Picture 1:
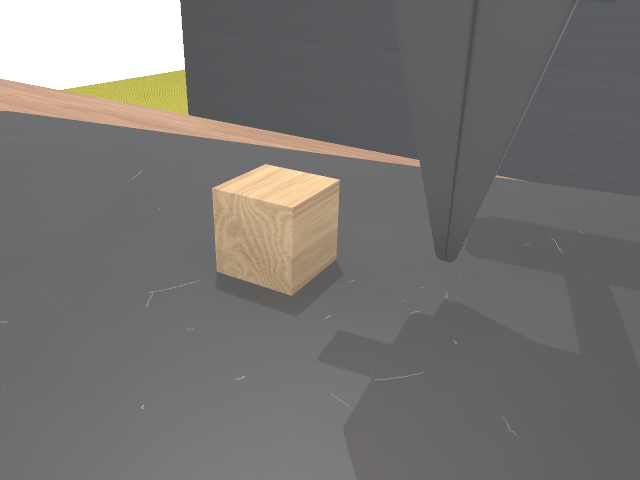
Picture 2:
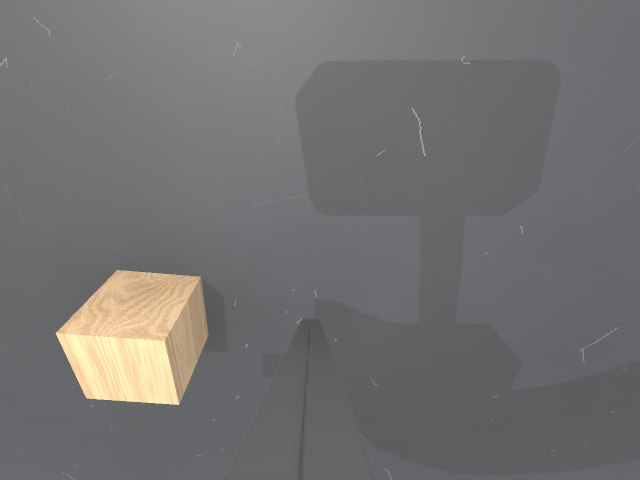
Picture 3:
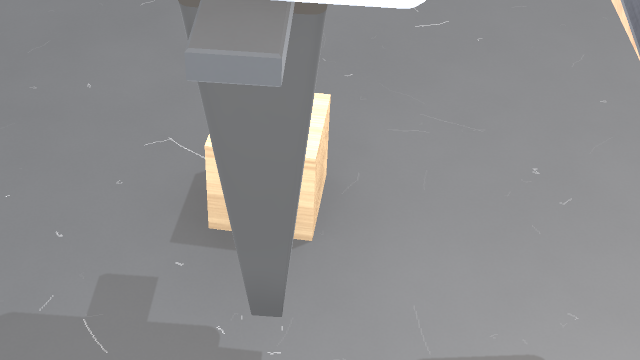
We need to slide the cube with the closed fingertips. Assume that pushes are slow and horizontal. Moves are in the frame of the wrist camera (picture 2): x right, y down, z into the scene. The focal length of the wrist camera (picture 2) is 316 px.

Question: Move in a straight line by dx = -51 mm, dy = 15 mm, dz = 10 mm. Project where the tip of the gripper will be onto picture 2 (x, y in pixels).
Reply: (183, 354)

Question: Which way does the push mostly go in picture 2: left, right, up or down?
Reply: left

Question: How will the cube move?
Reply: It slides, and turns clockwise by about 20° (seen from above).

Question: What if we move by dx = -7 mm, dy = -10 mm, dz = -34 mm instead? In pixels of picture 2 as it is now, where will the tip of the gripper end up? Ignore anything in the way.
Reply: (279, 321)

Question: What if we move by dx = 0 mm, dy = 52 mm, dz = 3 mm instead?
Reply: (311, 458)
